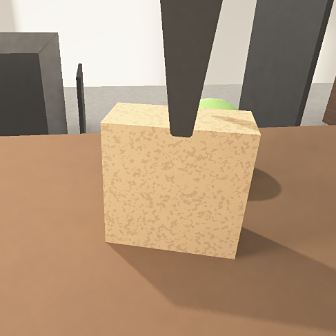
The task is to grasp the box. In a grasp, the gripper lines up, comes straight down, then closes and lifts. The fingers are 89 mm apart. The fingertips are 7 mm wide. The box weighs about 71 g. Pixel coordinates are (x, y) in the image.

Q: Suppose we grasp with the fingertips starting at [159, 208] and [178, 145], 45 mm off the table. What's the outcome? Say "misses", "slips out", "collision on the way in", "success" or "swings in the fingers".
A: success
